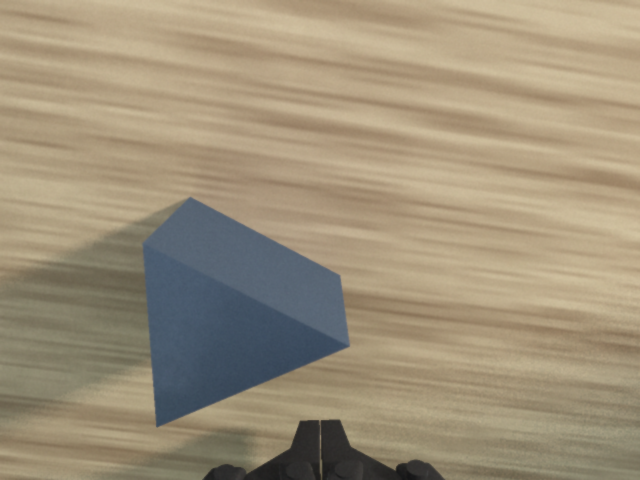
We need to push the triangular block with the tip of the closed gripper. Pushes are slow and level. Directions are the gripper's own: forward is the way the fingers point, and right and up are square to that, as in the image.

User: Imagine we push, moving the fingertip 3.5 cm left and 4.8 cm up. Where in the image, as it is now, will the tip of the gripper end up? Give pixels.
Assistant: (162, 269)

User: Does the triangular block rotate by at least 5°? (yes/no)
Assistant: yes
